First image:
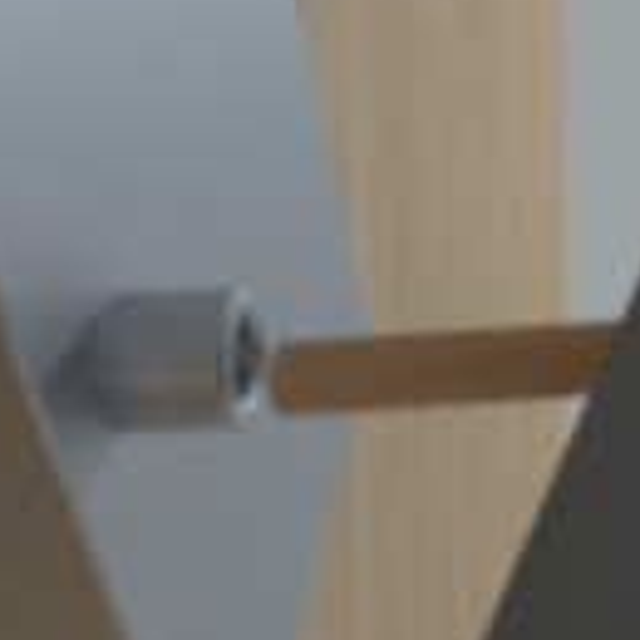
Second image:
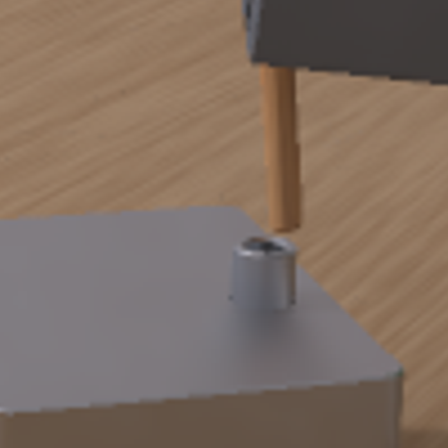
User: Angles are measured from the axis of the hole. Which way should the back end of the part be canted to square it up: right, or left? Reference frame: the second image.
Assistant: It should be canted right.
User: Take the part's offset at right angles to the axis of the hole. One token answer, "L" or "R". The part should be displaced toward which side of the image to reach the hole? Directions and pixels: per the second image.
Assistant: L
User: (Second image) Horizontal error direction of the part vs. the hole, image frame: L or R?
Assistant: R
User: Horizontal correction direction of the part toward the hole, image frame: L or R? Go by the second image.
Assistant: L
